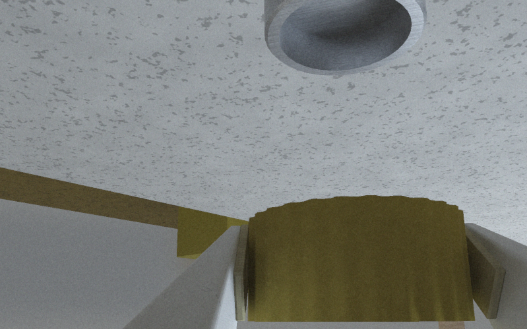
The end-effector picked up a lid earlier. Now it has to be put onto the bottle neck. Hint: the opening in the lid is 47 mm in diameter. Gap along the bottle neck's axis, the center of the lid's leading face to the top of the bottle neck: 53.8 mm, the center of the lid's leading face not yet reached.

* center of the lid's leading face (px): (351, 222)
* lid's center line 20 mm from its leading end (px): (355, 301)
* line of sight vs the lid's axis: 78°
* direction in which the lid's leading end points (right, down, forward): [0.00, -0.97, 0.24]
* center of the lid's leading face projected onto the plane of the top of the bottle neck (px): (341, 36)
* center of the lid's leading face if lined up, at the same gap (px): (353, 221)

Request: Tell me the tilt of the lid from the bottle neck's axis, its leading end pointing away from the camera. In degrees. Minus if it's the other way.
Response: 0
